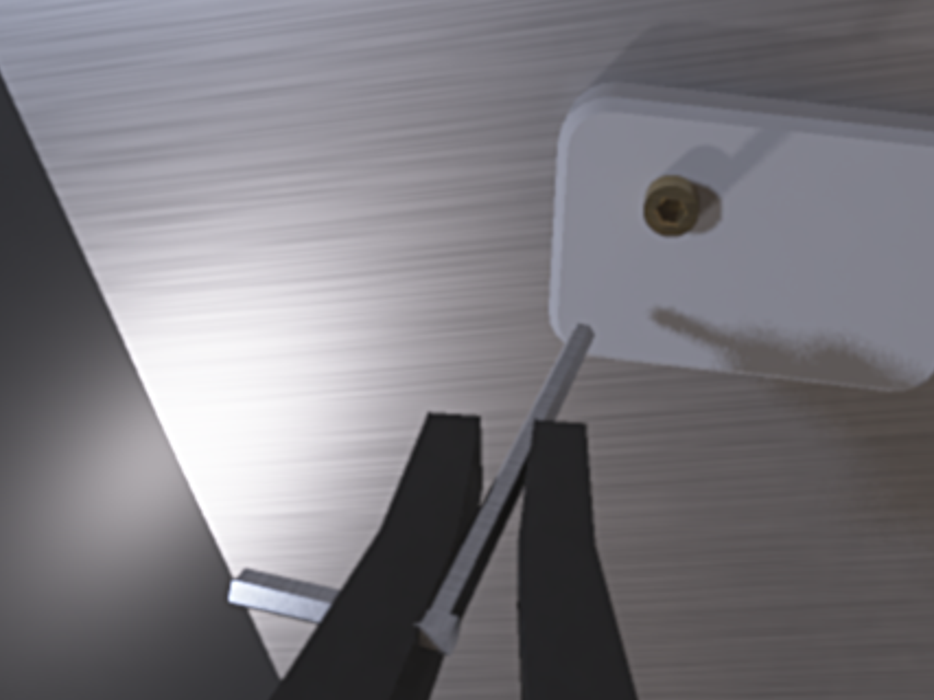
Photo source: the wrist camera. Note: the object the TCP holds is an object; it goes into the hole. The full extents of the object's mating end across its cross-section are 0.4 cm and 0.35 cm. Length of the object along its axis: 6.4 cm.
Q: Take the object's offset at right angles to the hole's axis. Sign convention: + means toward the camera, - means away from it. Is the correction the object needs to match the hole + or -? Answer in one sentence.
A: The correction is +.
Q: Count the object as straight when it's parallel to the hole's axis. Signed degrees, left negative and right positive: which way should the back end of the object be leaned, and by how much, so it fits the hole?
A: +7°
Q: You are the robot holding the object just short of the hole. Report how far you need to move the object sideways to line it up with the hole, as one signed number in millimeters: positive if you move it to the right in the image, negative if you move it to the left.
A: +10.7 mm
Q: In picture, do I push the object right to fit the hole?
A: Yes
